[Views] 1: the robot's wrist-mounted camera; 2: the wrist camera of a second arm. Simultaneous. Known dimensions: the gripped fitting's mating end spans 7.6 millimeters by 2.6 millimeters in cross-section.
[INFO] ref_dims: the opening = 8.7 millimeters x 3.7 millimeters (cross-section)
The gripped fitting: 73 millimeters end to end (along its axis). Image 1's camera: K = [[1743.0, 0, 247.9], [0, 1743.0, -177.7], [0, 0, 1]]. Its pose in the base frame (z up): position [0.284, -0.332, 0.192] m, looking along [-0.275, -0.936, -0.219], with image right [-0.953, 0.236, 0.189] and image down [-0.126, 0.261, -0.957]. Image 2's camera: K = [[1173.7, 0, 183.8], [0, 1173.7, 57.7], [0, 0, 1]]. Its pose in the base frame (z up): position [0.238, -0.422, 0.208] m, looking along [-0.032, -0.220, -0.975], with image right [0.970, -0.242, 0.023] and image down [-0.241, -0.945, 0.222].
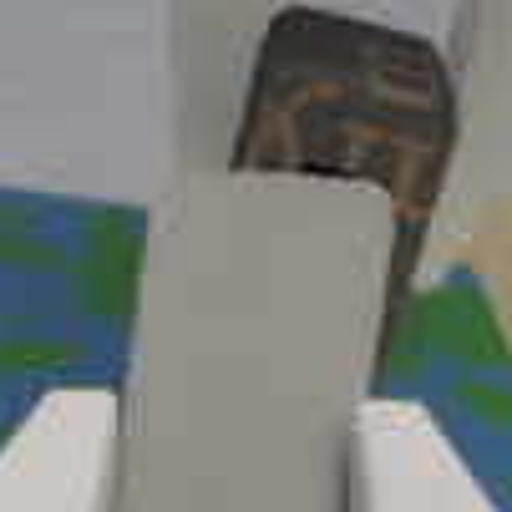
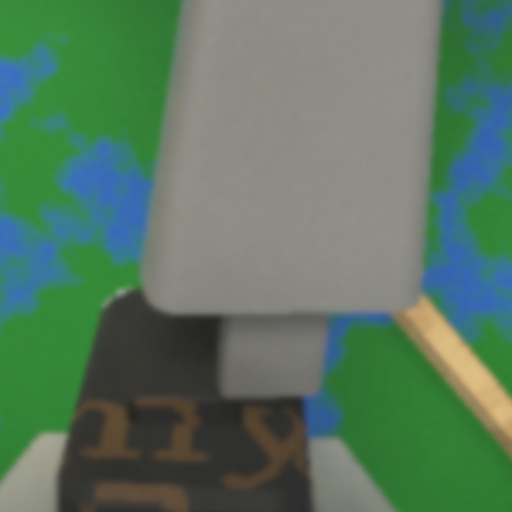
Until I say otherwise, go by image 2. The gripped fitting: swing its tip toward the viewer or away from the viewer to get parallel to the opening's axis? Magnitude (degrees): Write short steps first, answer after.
Tip at (267, 387)
20 mm back along its center line: (296, 133)
If it were straight, that would be at (276, 128)
The difference has a component of 3.6 px toward the viewer
At about 4.33 px/mm, that's 3.6 / 4.33 = 0.8 mm
Its back end leans asin(0.8 / 20) = 2° that way, so its tip points away from the viewer
Answer: 2 deg toward
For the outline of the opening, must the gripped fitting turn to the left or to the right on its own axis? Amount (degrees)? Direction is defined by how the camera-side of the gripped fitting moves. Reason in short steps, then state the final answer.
Across its tip, its midline runs from (217, 388) to (317, 386)
Matched to the opening, that would run from (216, 382) to (319, 392)
So it's rolled about 13° to the right
Answer: 13 deg left
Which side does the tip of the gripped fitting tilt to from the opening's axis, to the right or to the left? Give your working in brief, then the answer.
Tip at (267, 387)
20 mm back along its center line: (296, 133)
If it were straight, that would be at (276, 128)
The difference has a component of 20.4 px to the right
At about 14.43 px/mm, that's 20.4 / 14.43 = 1.4 mm
Its back end leans asin(1.4 / 20) = 4° that way, so its tip points to the left
Answer: Left
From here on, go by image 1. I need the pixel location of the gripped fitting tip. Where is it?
(277, 185)
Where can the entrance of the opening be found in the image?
(342, 191)
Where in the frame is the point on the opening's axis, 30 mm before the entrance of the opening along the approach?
(360, 363)
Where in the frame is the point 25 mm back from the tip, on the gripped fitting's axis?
(259, 305)
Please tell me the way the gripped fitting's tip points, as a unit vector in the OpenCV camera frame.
[0.07, -0.15, 0.99]
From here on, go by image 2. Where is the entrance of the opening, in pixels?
(186, 411)
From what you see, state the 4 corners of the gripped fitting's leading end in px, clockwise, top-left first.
(213, 379), (312, 376), (322, 395), (221, 398)
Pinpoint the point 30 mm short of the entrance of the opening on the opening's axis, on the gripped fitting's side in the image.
(191, 16)
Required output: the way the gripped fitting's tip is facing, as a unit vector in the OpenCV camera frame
[-0.08, 0.96, 0.28]
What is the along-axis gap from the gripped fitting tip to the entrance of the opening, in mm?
2.1
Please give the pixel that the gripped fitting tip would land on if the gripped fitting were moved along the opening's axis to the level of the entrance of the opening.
(266, 413)
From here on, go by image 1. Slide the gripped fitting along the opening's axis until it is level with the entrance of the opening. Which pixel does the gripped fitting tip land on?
(276, 176)
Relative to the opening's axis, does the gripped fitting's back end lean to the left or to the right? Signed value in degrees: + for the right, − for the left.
-3
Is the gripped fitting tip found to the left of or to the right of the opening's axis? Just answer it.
Left
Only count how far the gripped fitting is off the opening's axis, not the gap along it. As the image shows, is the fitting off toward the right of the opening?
No
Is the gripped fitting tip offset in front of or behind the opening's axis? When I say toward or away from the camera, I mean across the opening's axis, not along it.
In front
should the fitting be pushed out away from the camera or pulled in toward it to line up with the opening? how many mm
pushed out away from the camera, 1.8 mm
